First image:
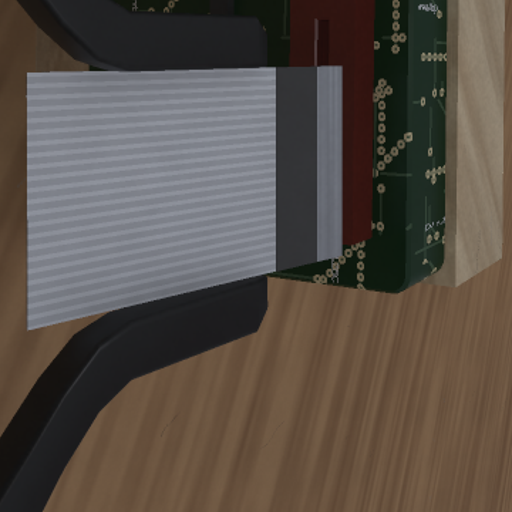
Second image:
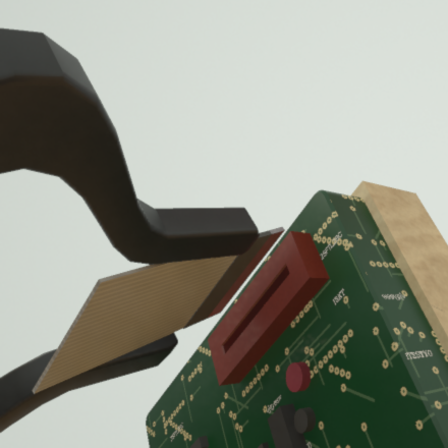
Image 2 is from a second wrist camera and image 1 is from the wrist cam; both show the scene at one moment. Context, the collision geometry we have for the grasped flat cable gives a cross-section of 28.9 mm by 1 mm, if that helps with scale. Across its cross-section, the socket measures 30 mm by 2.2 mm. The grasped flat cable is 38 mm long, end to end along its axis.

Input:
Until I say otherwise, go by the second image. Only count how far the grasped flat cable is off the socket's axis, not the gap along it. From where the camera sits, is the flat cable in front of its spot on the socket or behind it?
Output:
in front
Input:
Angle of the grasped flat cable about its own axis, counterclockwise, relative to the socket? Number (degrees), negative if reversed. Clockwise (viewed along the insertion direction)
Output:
-0.1
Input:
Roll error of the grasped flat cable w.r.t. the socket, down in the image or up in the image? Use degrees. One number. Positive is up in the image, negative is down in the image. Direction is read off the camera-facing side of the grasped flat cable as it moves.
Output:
-0.1
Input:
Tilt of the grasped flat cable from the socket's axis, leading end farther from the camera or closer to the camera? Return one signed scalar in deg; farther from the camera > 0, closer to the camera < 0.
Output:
15.5
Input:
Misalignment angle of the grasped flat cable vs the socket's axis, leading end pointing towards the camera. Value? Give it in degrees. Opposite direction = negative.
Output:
-15.5
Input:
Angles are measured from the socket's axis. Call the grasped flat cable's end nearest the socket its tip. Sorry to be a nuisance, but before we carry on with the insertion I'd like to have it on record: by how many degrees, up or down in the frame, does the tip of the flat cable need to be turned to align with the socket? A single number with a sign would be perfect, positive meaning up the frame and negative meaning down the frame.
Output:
-18.0°
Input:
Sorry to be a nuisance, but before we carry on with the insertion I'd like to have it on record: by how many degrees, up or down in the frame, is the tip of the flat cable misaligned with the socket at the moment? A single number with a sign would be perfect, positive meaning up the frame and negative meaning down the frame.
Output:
+18.0°
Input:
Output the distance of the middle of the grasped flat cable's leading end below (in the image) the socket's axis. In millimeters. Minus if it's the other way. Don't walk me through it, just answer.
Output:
-8.6
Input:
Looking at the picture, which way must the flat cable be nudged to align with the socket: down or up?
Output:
Down
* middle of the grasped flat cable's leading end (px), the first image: x=340, y=160
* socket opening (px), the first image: x=320, y=114
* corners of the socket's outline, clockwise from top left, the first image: x=316, y=19, x=327, y=19, x=325, y=209, x=314, y=208
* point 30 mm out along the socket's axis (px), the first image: x=149, y=133
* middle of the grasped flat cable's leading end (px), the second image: x=250, y=271
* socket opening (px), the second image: x=253, y=311
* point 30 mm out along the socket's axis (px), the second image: x=96, y=315
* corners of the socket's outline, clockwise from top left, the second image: x=285, y=265, x=288, y=273, x=224, y=353, x=221, y=345
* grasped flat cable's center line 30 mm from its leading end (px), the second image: x=115, y=321
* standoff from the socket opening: 2.5 mm
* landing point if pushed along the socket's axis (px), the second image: x=260, y=272
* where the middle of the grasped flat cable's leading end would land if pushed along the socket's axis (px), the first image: x=351, y=158
